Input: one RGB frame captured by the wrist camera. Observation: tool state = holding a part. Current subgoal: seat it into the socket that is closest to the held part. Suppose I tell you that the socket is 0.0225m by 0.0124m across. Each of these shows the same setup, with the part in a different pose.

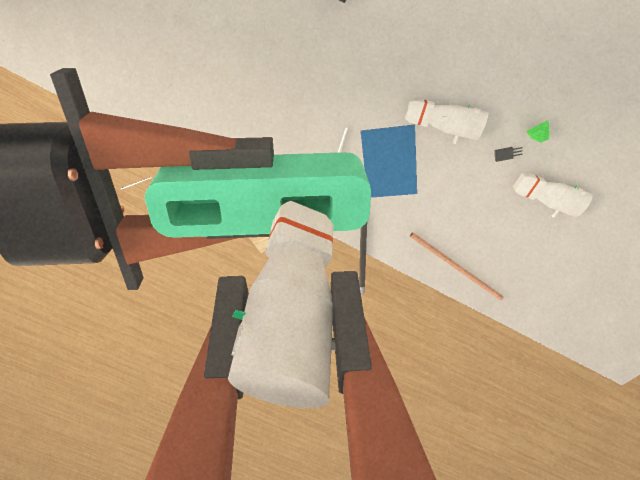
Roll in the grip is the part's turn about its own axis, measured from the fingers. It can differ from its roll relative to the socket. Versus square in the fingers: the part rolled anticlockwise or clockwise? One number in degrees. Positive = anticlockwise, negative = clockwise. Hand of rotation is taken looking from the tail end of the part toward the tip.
-25

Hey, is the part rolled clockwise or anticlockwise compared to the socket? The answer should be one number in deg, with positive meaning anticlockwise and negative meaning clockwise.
-26
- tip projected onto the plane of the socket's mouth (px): x=303, y=199

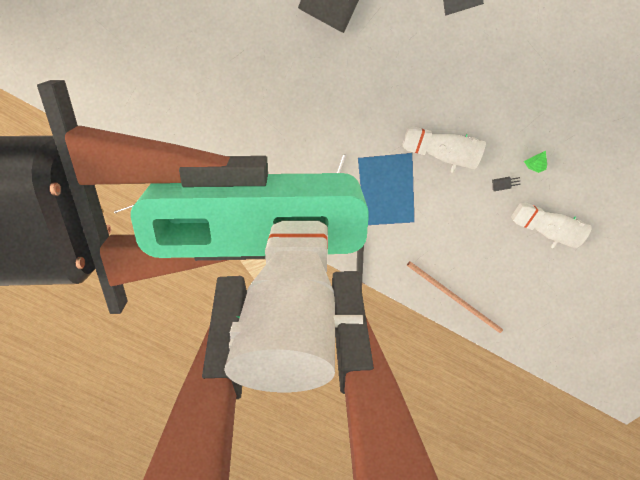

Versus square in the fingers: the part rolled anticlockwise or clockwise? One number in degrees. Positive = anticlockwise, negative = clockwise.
0

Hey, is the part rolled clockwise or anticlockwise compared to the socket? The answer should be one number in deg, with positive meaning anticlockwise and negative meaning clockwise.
1
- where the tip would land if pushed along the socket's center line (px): x=300, y=230

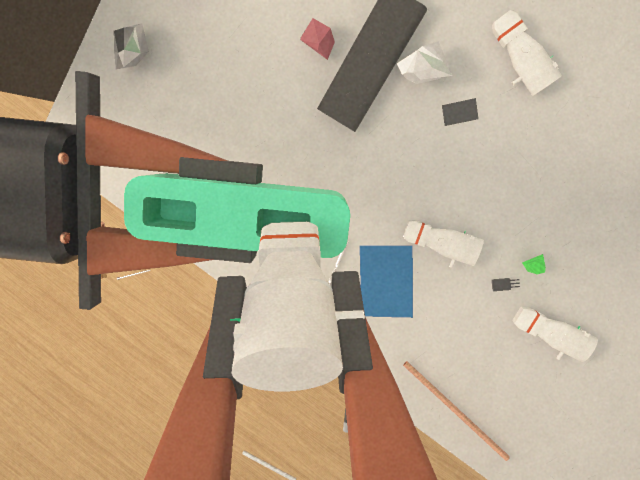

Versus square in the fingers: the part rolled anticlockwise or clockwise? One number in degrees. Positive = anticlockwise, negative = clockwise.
0

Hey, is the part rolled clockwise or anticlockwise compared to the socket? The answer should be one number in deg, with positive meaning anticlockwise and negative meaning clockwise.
7
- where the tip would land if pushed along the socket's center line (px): x=291, y=230

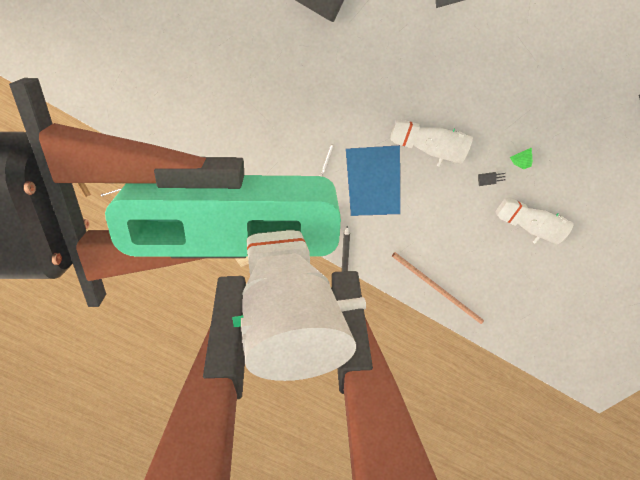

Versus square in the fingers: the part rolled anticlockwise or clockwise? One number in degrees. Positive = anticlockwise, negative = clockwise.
1

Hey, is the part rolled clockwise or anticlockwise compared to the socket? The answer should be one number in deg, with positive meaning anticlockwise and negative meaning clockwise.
3
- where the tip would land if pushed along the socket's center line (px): x=274, y=237

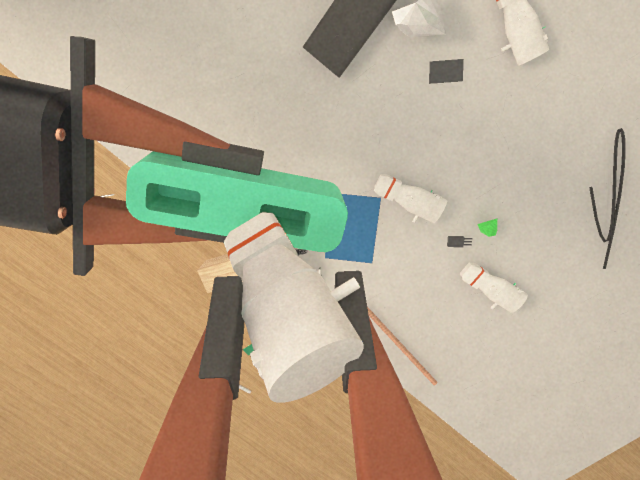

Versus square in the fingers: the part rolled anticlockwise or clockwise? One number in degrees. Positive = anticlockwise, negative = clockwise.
23

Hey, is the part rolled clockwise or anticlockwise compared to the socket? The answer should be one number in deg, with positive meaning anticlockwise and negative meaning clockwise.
39
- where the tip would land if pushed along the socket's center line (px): x=254, y=214

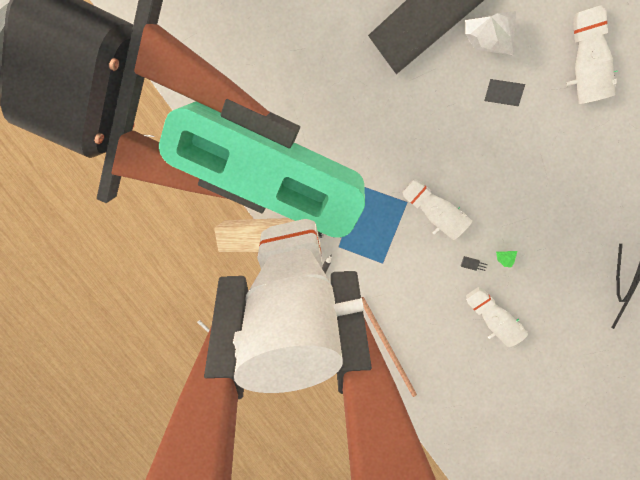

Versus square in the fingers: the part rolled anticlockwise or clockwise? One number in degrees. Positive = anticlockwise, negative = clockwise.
12

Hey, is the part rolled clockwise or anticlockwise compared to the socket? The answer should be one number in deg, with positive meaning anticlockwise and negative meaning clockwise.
37
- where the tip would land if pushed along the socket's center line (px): x=298, y=210

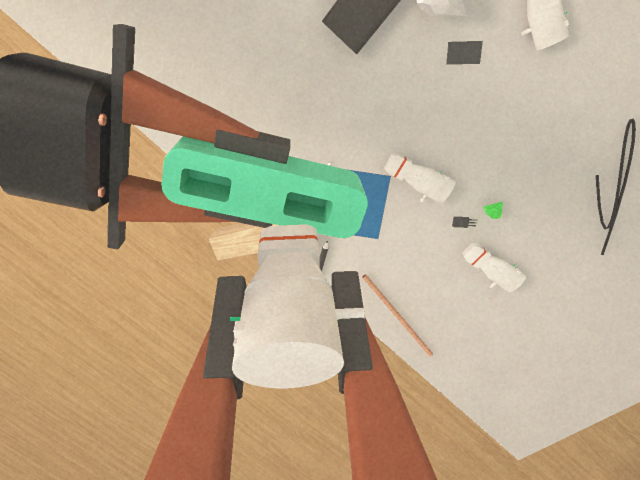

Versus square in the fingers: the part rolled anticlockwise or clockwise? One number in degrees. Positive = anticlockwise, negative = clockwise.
0

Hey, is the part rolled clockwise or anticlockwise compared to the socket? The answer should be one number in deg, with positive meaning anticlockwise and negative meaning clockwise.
16
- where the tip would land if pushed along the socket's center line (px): x=290, y=205

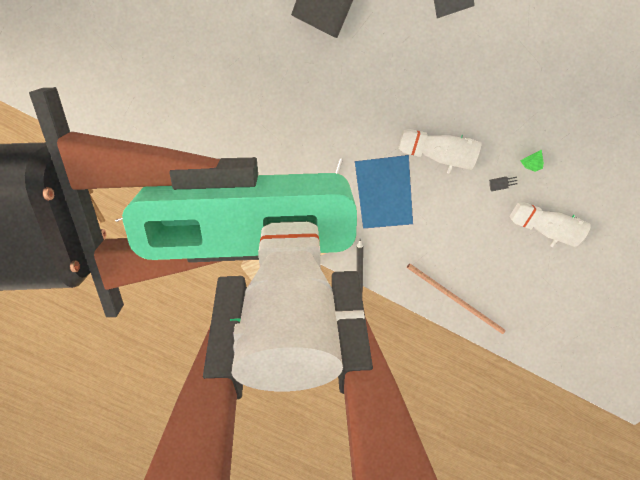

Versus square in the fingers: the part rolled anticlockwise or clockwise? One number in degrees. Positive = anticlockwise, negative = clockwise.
0

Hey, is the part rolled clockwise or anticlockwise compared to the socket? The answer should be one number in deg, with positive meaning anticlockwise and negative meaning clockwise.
0
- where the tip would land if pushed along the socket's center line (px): x=290, y=229
